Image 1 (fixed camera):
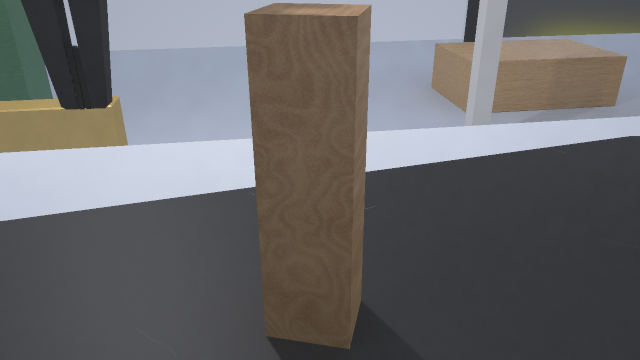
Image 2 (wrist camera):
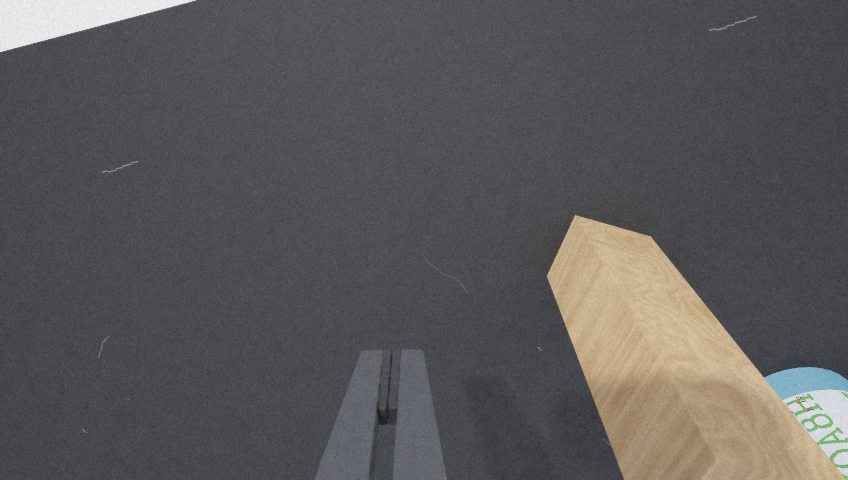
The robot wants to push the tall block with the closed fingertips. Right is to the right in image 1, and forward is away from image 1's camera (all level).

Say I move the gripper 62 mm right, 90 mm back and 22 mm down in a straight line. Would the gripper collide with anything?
No.
